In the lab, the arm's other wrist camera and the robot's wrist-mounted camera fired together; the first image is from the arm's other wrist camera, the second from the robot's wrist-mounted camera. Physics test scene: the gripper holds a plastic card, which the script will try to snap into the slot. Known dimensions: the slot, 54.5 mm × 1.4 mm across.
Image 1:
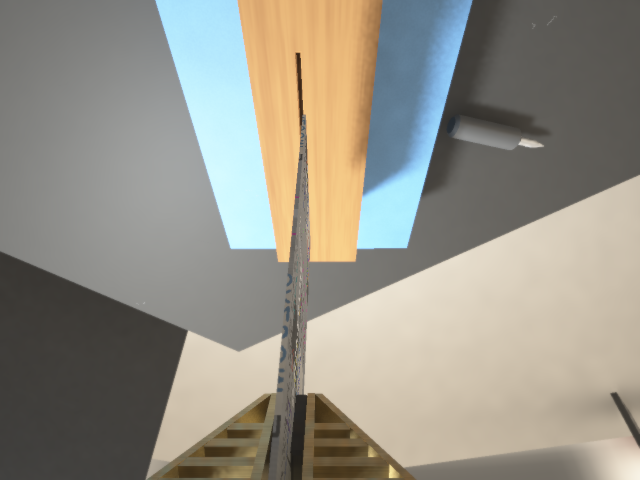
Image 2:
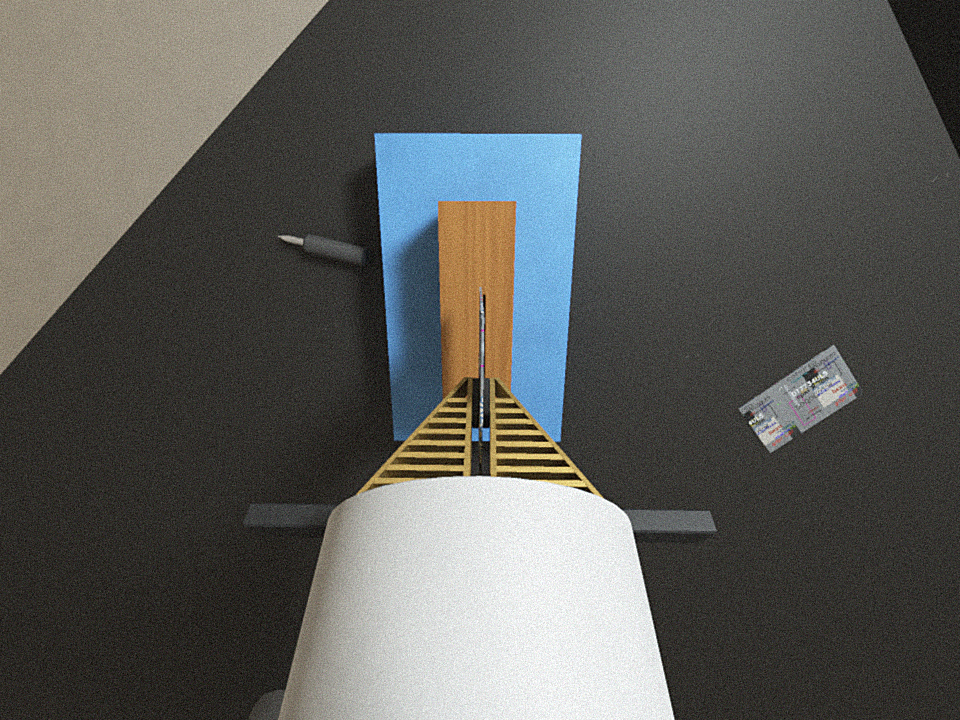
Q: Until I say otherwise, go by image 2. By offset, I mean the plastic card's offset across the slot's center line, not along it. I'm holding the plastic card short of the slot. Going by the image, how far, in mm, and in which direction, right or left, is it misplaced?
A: 2.2 mm, left
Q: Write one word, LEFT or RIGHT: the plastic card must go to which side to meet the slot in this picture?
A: RIGHT
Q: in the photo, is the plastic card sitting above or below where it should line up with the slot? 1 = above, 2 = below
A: 1
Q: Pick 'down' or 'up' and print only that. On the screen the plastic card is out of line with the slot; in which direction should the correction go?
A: down
